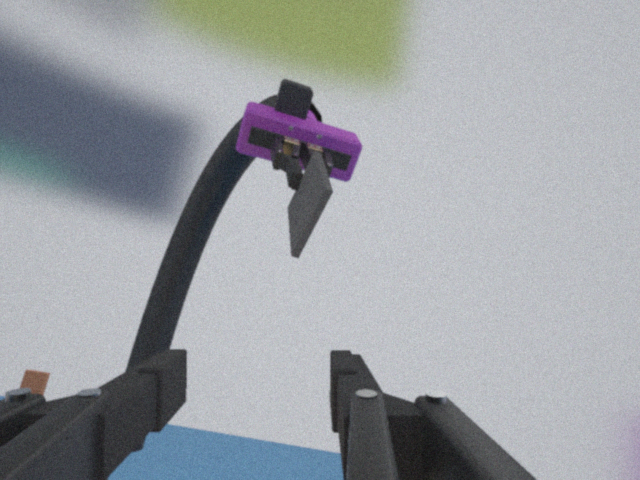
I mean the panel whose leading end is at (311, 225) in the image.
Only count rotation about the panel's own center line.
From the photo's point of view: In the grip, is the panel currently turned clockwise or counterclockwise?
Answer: Clockwise
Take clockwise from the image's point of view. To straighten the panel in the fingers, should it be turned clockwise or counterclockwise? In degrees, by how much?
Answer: 8° counterclockwise
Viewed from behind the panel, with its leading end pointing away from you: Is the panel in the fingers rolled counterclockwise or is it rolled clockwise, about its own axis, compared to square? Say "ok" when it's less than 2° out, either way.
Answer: Counterclockwise
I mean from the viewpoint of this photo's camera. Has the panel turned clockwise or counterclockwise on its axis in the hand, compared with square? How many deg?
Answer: 8° clockwise
